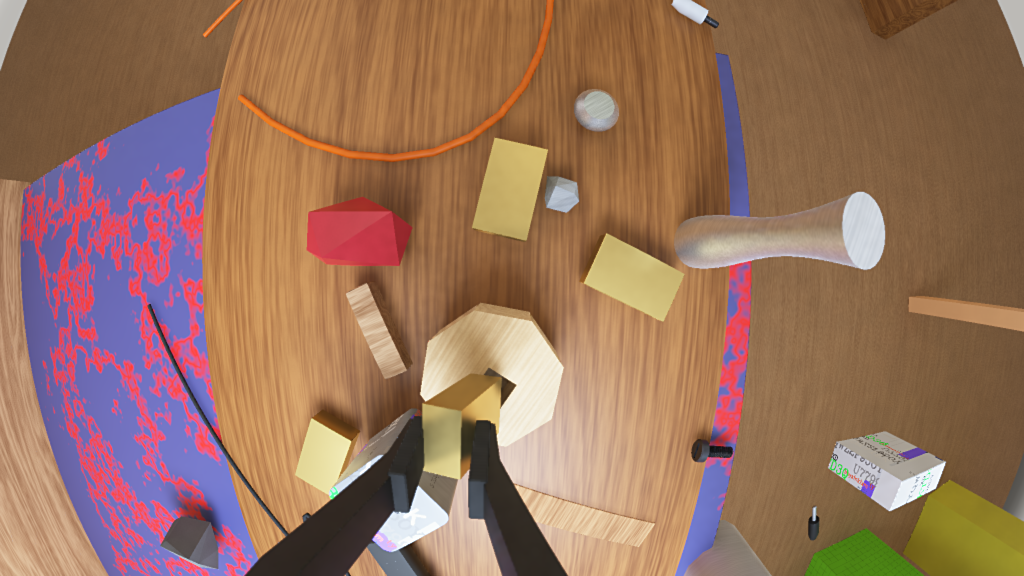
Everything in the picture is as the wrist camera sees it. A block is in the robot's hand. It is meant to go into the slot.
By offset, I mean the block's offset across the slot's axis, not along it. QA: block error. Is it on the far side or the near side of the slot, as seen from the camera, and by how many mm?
Far side, 1.1 mm

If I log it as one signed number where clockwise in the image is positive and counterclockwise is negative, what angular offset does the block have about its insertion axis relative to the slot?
-30°

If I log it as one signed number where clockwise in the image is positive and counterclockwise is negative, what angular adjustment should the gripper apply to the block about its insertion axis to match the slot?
30°

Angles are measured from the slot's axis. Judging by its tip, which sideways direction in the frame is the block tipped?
Right

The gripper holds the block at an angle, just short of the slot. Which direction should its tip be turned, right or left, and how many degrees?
Left, 15 degrees
